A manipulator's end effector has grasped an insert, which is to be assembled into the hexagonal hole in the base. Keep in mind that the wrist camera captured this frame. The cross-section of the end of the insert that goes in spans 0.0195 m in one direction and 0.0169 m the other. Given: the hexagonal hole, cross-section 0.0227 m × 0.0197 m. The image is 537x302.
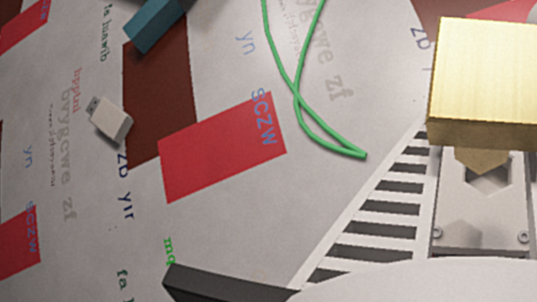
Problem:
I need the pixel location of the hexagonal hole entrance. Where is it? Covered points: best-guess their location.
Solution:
[488, 169]
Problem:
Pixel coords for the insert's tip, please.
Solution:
[480, 147]
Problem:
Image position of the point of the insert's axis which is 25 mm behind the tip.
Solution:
[485, 117]
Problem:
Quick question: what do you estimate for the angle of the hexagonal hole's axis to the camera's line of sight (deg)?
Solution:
17
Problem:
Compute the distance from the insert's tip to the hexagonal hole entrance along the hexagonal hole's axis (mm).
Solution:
40
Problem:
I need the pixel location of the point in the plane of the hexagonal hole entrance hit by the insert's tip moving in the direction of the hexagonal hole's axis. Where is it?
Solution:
[476, 179]
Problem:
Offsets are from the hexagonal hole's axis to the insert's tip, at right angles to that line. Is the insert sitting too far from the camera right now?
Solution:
No
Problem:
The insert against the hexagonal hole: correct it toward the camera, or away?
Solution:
away
